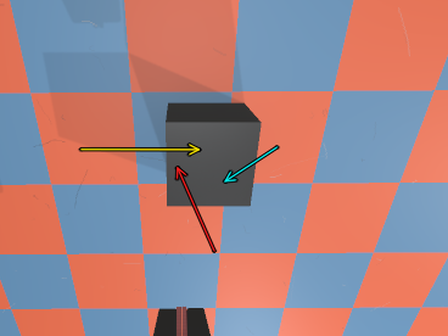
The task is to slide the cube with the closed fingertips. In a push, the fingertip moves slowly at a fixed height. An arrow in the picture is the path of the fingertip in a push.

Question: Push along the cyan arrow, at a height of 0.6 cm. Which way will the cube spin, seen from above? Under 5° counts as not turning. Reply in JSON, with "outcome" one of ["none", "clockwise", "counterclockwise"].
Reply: {"outcome": "clockwise"}
